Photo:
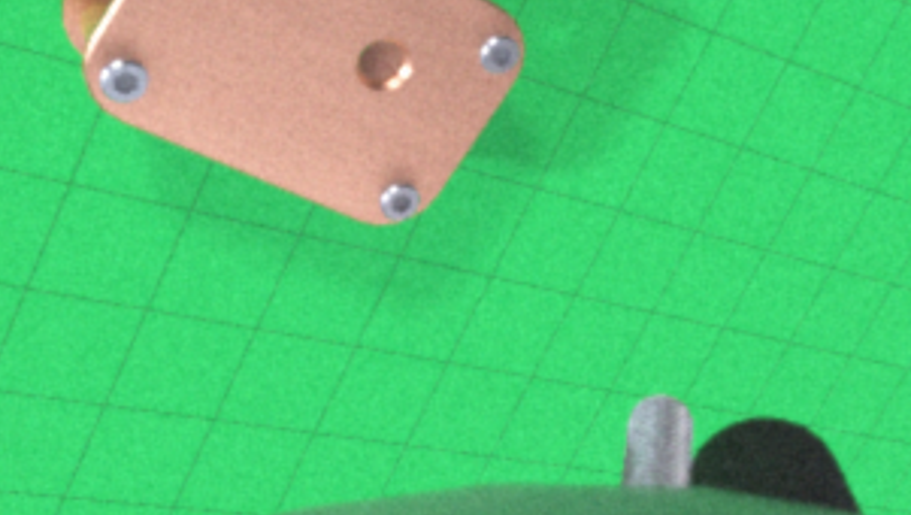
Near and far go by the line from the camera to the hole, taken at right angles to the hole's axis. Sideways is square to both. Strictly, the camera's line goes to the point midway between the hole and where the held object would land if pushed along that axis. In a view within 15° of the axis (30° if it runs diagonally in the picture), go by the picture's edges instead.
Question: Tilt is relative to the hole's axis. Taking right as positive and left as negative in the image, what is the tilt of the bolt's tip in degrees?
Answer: 20°

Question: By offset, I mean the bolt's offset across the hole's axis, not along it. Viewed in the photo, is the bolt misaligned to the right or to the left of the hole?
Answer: Right

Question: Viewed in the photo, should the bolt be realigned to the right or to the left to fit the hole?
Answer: Left

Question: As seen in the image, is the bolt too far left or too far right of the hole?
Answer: Too far right

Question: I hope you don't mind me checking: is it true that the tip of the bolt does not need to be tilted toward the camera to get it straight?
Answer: No

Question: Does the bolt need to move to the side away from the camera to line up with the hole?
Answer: No

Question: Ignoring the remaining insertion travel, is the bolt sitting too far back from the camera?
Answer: Yes.

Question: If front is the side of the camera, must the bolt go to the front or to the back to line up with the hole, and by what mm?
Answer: To the front, 1 mm.
